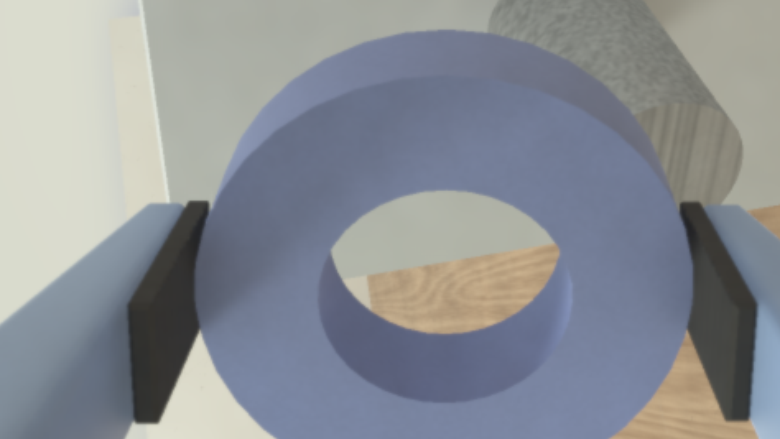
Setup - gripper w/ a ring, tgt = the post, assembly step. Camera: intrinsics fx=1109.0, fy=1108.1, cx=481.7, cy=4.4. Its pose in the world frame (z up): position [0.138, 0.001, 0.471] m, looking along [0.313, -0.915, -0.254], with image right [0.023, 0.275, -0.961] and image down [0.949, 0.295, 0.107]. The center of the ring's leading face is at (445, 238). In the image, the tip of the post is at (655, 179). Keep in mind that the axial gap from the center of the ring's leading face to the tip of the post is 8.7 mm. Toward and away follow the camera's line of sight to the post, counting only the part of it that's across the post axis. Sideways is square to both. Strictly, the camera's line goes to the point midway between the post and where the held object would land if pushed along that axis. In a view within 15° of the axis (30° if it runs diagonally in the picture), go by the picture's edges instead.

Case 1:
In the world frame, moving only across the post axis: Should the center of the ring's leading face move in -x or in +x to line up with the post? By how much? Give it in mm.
+x, 4.4 mm
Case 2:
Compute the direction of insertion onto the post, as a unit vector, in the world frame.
[-0.26, -0.97, 0.00]
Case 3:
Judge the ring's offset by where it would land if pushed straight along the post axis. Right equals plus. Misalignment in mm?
-26.9 mm
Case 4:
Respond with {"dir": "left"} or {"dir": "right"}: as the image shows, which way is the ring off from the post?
{"dir": "left"}
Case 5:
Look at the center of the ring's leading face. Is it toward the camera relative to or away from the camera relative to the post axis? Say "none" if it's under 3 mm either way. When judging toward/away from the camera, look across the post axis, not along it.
Toward
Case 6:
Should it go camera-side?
No.
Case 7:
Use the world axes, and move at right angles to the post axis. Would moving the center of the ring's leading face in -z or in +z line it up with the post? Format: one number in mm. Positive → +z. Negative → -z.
-31.3
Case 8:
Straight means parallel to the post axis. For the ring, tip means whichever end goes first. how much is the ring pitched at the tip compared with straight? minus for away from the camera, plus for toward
-16.8°
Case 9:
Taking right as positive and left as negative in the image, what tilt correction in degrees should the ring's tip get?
-8.6°
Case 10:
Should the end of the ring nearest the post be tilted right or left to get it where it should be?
left
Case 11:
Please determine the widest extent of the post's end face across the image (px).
190 px
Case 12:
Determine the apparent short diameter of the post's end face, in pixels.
128 px
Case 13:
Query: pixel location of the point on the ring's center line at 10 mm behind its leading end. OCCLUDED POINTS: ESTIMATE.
(445, 288)
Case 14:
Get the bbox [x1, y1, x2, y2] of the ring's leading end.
[217, 30, 671, 417]
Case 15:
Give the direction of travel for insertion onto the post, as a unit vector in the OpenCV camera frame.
[-0.27, -0.53, 0.80]
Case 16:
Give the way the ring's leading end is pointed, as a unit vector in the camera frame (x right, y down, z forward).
[-0.03, -0.36, 0.93]
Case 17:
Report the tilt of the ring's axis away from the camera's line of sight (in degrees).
33.0 degrees
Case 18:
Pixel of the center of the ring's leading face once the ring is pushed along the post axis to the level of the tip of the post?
(428, 188)
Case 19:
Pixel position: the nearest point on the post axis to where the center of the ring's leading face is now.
(682, 224)
